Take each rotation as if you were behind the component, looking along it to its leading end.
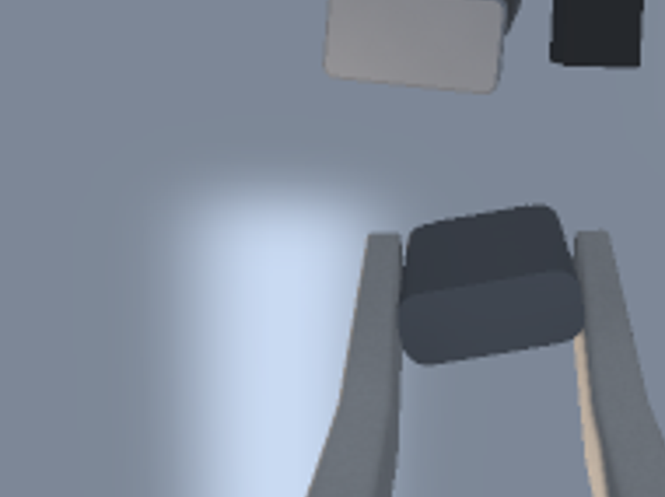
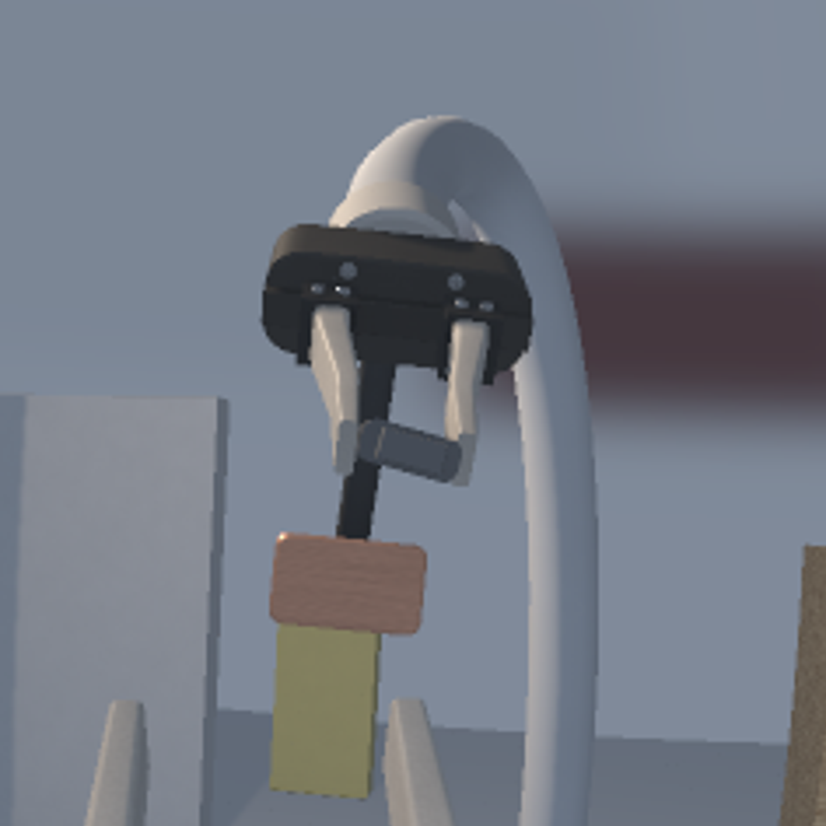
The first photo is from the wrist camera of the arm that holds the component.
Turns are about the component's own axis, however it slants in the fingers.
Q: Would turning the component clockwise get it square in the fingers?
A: Yes

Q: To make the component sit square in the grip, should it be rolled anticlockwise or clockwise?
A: Clockwise

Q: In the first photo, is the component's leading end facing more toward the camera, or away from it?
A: Away
